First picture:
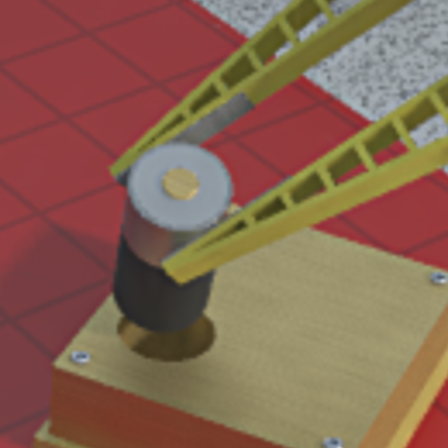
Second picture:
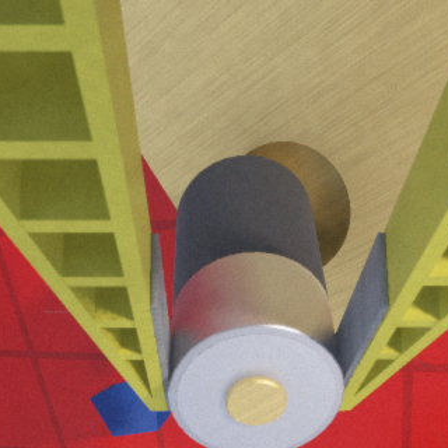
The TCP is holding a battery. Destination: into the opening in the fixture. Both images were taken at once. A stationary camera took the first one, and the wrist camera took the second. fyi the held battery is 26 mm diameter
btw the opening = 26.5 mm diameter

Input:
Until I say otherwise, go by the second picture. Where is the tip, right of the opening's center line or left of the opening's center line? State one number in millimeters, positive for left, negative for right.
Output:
6
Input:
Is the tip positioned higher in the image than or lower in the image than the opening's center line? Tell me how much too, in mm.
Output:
Higher, 1 mm
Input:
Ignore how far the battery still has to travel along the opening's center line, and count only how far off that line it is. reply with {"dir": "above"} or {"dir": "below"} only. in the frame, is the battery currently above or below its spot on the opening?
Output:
{"dir": "above"}
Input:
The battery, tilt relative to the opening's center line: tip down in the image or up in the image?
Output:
Up
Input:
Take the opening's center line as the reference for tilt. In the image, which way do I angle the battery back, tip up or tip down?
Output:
Tip down
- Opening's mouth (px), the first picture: (166, 330)
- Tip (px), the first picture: (160, 291)
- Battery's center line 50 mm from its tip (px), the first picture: (180, 185)
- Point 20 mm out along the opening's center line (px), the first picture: (172, 270)
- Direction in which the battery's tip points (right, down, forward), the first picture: [-0.06, 0.45, 0.89]
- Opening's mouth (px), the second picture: (284, 213)
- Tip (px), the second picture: (243, 222)
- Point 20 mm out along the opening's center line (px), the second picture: (255, 250)
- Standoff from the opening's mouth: 9 mm
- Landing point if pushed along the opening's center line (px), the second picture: (257, 206)
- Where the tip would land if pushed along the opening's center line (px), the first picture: (158, 318)
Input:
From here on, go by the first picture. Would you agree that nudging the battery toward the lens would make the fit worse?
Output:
No
